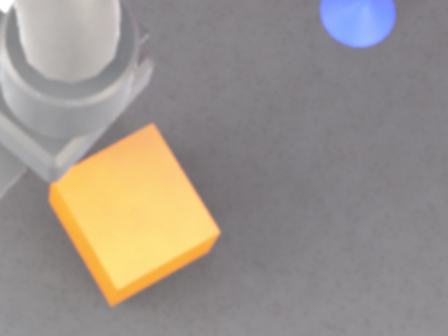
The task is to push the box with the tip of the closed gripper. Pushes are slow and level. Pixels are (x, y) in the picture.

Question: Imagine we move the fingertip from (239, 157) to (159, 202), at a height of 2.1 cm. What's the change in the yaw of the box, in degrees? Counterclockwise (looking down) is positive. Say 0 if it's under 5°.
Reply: 0
